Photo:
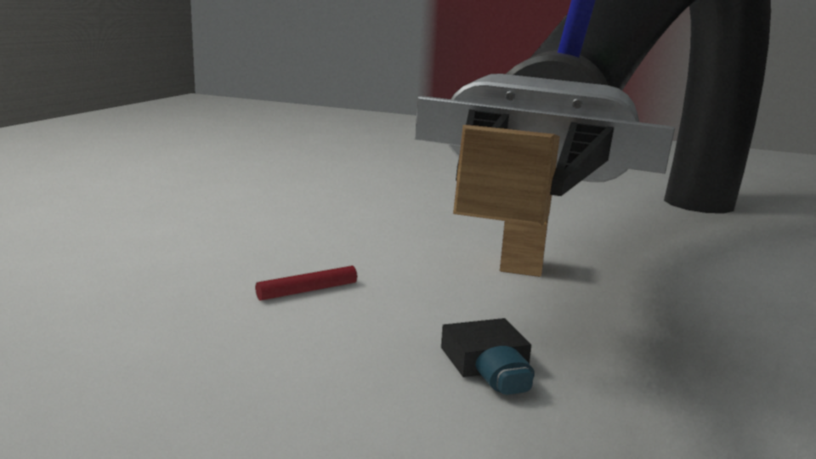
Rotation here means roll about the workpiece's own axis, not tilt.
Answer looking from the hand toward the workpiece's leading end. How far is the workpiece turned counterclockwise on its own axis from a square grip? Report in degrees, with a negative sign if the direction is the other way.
-2
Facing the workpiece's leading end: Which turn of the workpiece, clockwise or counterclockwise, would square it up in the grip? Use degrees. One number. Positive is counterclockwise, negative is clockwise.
-2
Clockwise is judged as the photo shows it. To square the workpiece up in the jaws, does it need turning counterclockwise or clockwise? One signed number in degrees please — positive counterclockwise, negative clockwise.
-2
